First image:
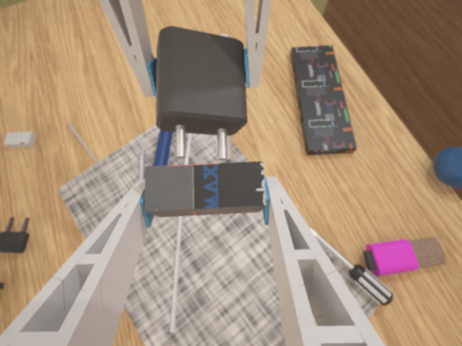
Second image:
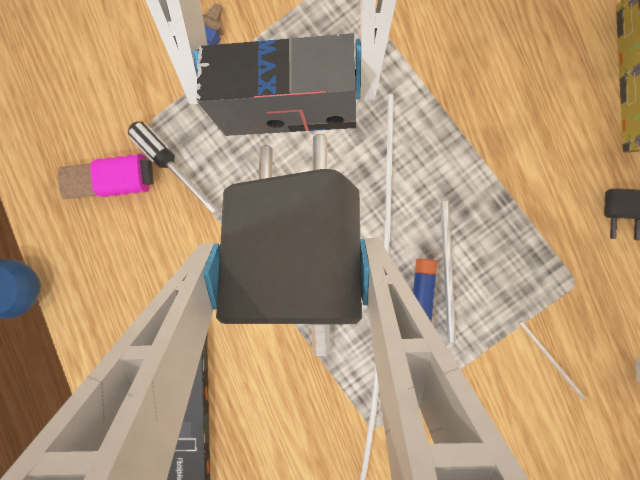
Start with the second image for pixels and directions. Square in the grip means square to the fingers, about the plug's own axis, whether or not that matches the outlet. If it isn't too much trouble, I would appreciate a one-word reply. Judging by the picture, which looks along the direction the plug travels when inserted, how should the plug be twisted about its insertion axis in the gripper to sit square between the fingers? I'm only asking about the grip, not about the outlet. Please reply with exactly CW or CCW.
CW

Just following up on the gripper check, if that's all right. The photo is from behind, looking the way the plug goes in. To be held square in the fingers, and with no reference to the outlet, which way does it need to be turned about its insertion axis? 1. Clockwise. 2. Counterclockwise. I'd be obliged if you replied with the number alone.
1

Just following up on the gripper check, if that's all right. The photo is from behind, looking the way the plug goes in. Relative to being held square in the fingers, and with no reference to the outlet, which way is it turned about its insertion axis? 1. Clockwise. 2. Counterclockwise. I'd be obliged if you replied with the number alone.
2

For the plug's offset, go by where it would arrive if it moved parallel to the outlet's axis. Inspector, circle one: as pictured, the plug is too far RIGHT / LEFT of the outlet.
Left

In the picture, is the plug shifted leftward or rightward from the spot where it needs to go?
It's shifted leftward.

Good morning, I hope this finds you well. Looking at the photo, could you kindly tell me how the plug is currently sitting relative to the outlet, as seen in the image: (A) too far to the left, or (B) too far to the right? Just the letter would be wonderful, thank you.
A

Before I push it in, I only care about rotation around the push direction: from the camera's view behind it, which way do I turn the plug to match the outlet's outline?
Clockwise

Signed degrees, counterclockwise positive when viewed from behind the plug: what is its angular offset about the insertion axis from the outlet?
+18.3

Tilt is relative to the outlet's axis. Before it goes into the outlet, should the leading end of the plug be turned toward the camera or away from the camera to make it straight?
toward

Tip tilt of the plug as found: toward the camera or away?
As found, the tip is tilted 3.6° away from the camera.
